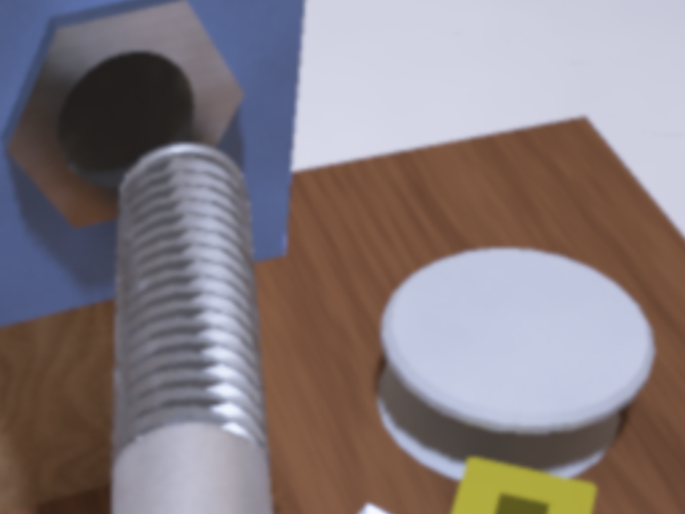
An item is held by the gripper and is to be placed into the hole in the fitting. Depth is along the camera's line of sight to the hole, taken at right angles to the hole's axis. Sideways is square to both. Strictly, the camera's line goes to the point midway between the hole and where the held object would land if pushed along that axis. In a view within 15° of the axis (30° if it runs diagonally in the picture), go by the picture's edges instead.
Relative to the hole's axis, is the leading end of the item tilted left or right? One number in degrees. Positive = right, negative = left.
17
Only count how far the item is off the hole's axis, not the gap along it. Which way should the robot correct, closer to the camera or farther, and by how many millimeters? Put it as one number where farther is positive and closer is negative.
-10.8 mm
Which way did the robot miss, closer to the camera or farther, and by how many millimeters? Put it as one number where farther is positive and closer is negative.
+10.8 mm
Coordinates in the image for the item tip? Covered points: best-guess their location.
(183,198)
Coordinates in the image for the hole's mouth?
(126,121)
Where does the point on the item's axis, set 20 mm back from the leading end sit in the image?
(186,310)
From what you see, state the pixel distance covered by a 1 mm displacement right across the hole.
8.9
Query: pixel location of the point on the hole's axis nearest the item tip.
(136,138)
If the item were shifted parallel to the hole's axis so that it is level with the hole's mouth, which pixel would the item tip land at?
(173,181)
